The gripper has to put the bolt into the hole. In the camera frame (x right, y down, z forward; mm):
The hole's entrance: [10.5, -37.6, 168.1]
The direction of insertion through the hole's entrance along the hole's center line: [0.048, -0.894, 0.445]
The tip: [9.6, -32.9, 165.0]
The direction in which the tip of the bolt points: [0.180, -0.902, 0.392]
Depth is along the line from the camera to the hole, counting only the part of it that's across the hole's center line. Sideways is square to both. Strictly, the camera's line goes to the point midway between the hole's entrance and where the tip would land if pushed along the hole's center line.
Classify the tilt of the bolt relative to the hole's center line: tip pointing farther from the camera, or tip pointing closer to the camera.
closer
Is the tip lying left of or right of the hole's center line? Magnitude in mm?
0.7 mm left
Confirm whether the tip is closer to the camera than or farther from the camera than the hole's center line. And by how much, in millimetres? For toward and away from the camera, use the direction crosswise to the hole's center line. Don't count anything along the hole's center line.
0.7 mm closer
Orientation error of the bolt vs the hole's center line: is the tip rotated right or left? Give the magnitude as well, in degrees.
7.7 degrees right
